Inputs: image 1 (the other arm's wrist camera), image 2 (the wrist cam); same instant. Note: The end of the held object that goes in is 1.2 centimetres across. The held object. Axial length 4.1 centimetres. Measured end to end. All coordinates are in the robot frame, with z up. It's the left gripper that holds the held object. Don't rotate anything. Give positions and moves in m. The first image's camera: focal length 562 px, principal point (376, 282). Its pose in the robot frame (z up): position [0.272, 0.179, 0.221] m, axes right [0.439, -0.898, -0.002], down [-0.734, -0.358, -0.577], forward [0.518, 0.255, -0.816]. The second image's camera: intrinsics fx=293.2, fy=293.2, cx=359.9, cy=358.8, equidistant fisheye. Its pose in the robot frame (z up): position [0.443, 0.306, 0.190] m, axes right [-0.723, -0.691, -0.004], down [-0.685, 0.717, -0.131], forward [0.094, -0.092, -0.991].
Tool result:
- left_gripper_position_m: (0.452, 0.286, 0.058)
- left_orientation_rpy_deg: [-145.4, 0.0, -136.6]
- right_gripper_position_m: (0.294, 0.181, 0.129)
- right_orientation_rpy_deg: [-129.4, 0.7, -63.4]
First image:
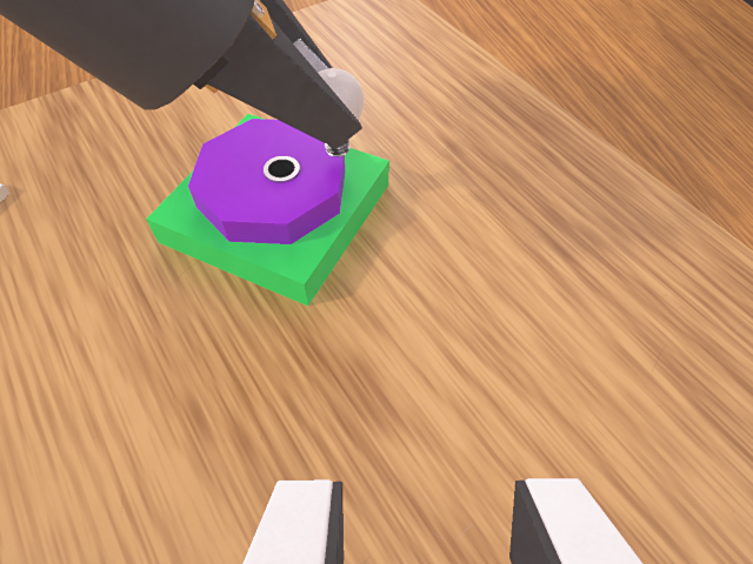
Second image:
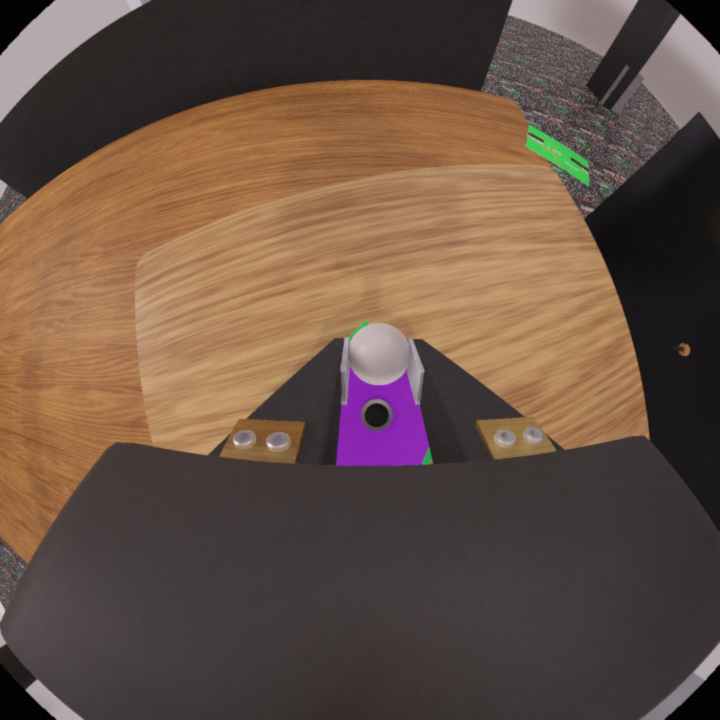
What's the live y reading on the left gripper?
0.286 m
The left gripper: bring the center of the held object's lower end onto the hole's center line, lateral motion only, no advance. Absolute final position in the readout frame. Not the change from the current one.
(0.432, 0.306, 0.058)
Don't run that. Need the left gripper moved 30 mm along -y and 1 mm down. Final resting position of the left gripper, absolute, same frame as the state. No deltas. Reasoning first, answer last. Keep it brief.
Now at (0.452, 0.286, 0.058)
Move by (0.000, -0.030, -0.001)
x: 0.452 + 0.000 = 0.452
y: 0.286 - 0.030 = 0.256
z: 0.058 - 0.001 = 0.057
So: (0.452, 0.256, 0.057)
